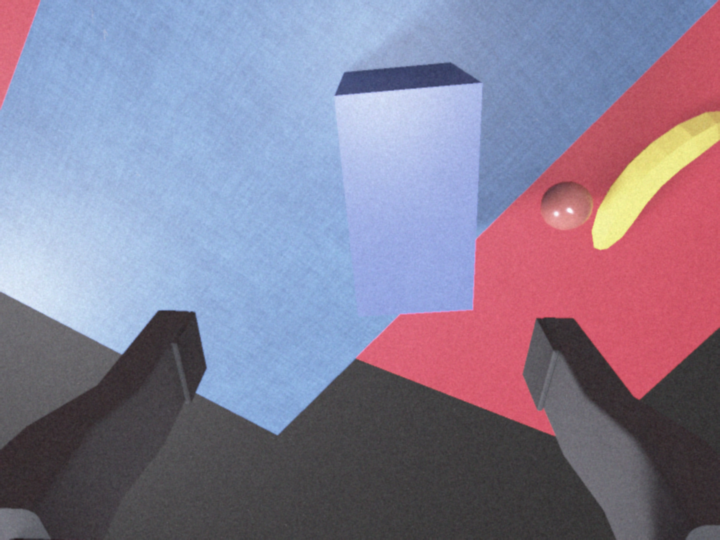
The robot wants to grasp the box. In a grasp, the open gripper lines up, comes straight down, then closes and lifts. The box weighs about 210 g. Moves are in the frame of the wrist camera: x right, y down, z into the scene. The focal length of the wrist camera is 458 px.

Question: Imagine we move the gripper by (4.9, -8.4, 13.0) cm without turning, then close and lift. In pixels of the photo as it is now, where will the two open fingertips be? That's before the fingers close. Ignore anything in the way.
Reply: (362, 162) and (530, 165)

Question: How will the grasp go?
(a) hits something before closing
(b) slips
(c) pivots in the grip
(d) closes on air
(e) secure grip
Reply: a

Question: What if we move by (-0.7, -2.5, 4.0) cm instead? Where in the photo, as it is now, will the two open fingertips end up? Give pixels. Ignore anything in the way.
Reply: (218, 259) and (470, 263)

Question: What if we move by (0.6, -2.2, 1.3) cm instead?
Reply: (232, 268) and (531, 273)
